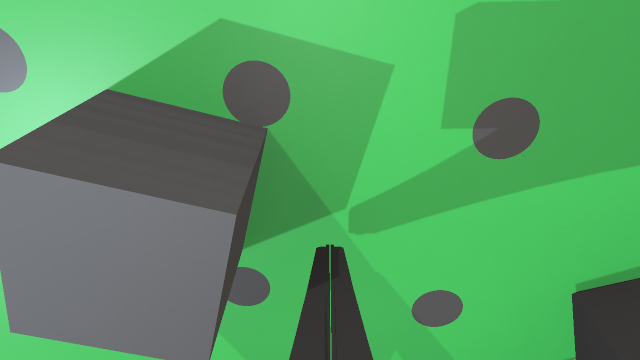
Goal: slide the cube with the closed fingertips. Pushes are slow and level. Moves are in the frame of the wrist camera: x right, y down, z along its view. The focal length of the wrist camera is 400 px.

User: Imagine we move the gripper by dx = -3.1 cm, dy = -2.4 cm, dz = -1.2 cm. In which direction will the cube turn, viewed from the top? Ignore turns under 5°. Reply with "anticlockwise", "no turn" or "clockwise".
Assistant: anticlockwise
